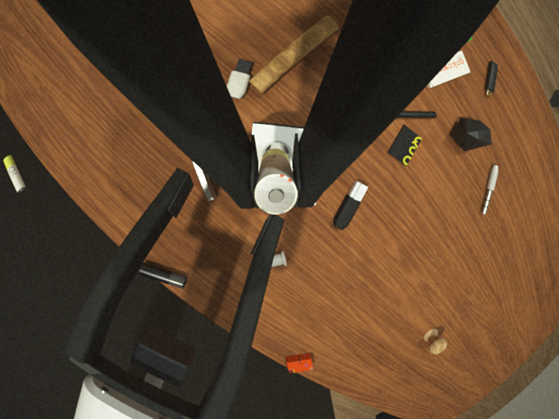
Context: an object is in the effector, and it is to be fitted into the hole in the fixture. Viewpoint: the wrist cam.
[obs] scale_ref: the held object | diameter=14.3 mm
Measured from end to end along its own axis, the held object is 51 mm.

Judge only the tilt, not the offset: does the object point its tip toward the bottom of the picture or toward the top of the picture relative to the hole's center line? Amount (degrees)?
Up, 6°
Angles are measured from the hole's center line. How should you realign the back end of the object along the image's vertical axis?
Tilt it up
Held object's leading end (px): (275, 161)
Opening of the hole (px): (277, 155)
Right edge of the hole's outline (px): (290, 155)
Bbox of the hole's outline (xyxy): [264, 142, 290, 168]
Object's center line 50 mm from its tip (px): (276, 195)
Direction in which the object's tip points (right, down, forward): [-0.01, -0.38, 0.93]
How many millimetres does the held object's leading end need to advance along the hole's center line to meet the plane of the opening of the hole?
Hard to tell when looking along the axis: about 25 to 43 mm. A side view would help.
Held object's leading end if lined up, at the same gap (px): (277, 161)
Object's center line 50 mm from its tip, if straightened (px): (276, 181)
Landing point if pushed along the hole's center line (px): (275, 156)
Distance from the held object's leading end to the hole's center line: 1.3 mm
